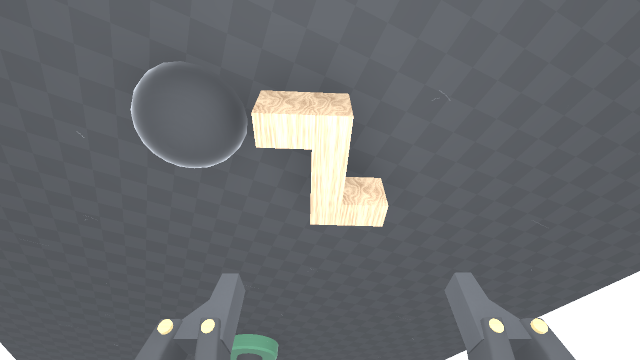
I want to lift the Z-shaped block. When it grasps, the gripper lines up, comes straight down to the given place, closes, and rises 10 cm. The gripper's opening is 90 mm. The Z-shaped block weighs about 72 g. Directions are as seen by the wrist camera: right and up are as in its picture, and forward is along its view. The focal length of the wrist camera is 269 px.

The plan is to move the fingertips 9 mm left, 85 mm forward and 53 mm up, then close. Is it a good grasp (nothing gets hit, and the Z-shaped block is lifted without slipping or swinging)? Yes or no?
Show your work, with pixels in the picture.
Open fingertips: (262, 168) and (382, 168)
Their height above the table: 11 mm
Way in: clear.
The fingers overlap it by 22 mm from their tips.
Width at the pads: 23 mm
Once gripped, the pads press on it head-on.
Weight: about 72 g
Center of mass: (327, 165), 7 mm horizontally from the middle of where it's gripped
The pads can hold that.
Answer: Yes

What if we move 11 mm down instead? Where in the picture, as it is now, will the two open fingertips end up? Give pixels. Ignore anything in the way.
(242, 307) and (449, 307)

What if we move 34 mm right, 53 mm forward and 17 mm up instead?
(320, 224) and (462, 223)

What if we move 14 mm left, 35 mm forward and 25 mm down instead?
(236, 303) and (395, 303)

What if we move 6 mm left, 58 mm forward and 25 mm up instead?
(258, 210) and (397, 210)

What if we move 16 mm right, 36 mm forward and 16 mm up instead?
(288, 231) and (446, 230)

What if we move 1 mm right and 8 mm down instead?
(244, 299) and (451, 299)

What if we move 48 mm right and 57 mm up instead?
(351, 151) and (558, 150)

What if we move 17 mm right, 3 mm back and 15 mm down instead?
(280, 319) and (493, 319)
